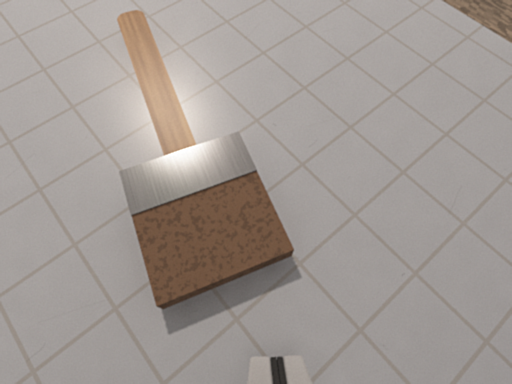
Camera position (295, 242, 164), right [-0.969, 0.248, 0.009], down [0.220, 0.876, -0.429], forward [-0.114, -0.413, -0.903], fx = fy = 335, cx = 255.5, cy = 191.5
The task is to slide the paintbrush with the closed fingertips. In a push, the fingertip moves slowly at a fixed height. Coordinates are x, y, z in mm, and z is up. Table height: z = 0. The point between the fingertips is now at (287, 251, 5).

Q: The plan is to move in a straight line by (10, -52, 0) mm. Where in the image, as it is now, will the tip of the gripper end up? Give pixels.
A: (226, 255)

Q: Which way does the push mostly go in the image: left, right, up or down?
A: up

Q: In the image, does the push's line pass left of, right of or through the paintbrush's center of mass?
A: Through it

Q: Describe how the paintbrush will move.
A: It slides along with almost no turn.
